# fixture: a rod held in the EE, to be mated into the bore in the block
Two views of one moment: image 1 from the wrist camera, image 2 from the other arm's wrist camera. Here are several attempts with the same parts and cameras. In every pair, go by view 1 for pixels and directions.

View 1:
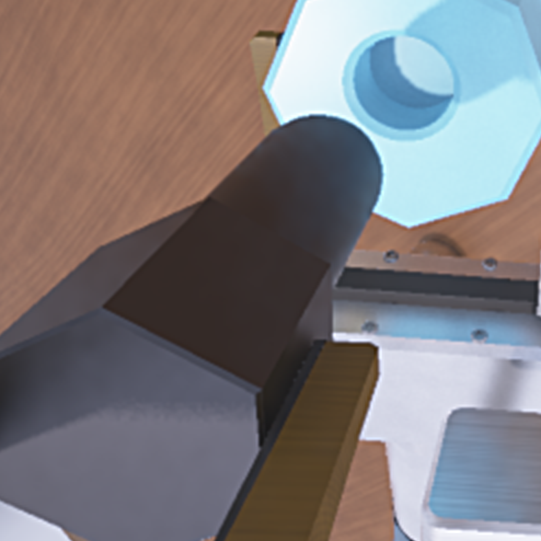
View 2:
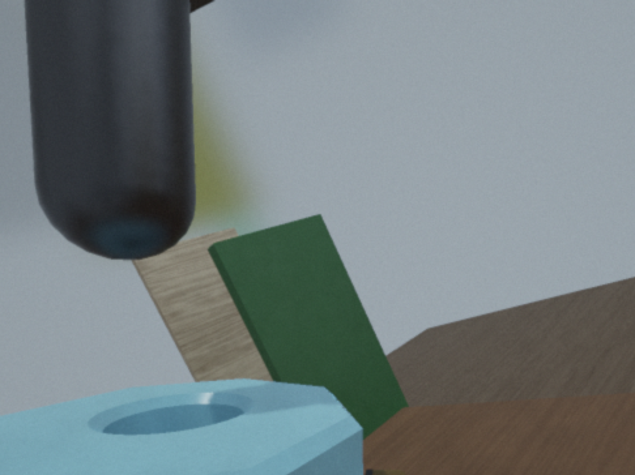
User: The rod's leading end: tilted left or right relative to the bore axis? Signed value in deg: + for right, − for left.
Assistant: 0

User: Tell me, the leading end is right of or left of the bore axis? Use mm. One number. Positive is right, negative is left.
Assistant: -7
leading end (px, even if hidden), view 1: (337,151)
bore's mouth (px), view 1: (401,87)
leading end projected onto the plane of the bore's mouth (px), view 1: (374,100)

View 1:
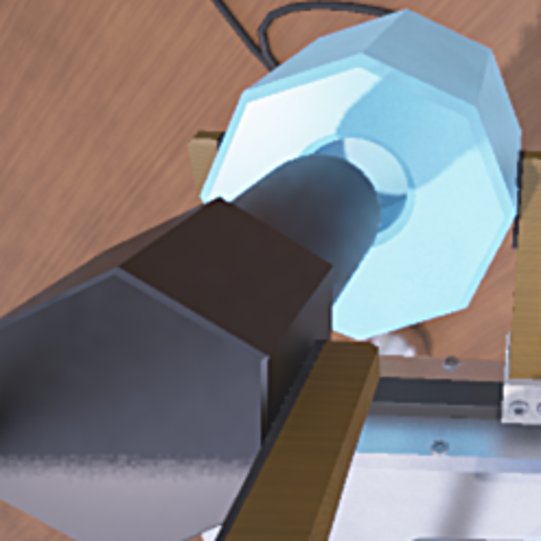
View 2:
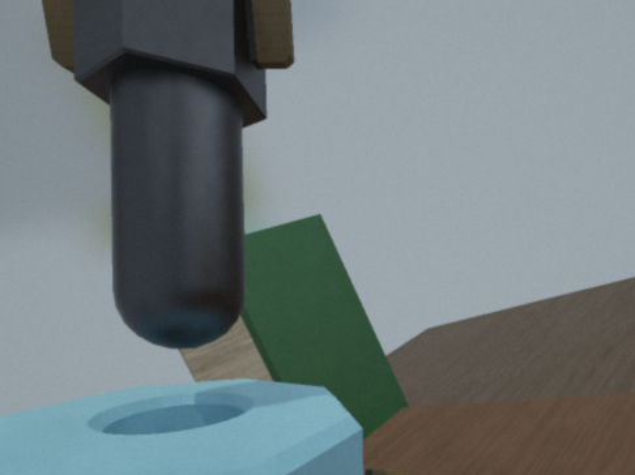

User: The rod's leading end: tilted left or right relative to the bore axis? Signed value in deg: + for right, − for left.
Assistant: 2

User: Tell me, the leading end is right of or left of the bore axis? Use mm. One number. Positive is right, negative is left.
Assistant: 0
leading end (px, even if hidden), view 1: (334,196)
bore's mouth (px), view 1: (351,192)
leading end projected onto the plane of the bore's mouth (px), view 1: (348,174)

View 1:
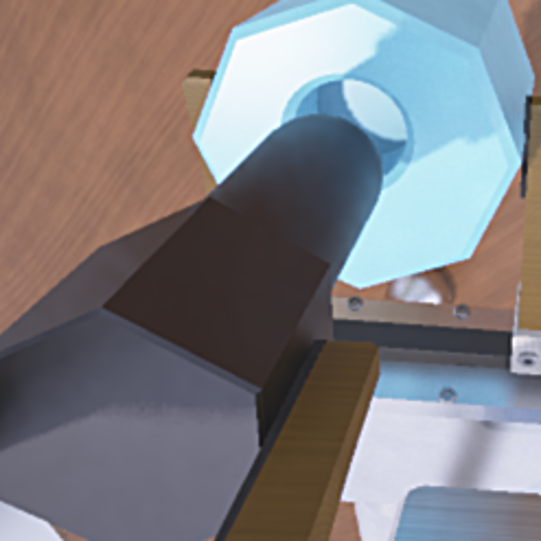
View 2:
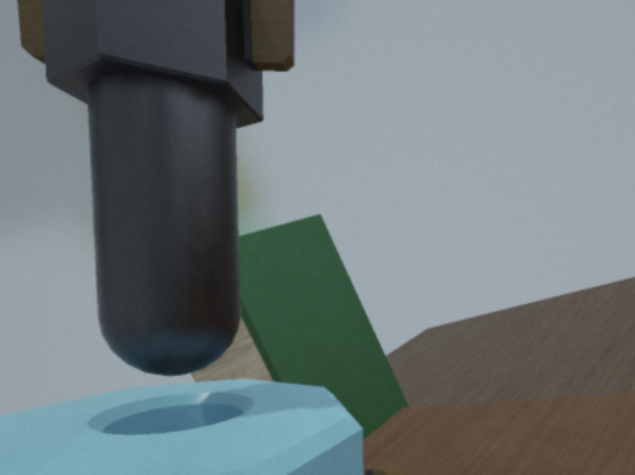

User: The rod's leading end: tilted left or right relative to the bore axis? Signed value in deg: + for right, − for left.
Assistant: 0

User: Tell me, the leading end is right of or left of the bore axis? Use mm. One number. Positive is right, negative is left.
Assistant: 0
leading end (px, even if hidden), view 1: (337,151)
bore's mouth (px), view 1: (347,136)
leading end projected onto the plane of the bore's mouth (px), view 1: (347,136)
